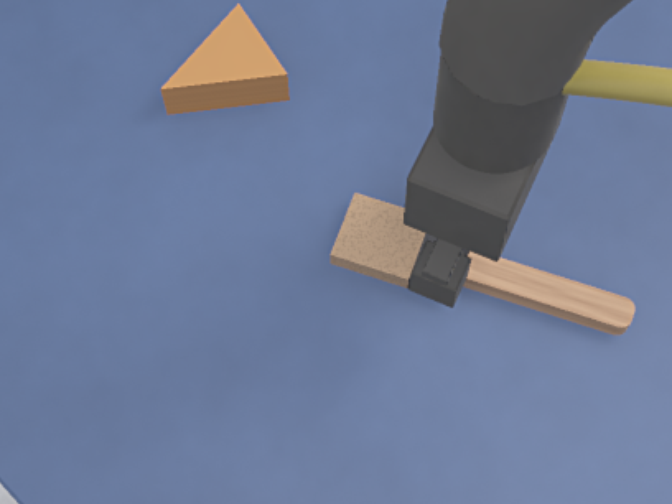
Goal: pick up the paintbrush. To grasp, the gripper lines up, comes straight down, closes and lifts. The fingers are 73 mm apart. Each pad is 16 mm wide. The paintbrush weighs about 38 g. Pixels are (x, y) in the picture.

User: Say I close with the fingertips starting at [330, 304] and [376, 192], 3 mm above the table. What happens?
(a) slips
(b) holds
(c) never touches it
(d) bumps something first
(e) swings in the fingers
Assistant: b
